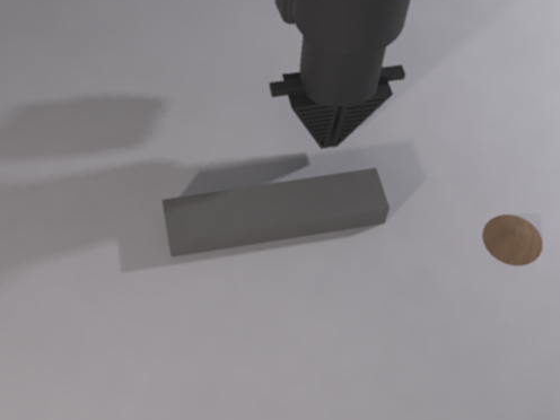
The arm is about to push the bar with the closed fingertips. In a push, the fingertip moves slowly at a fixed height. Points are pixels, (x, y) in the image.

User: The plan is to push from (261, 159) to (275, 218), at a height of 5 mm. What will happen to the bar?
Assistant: It slides along with almost no turn.
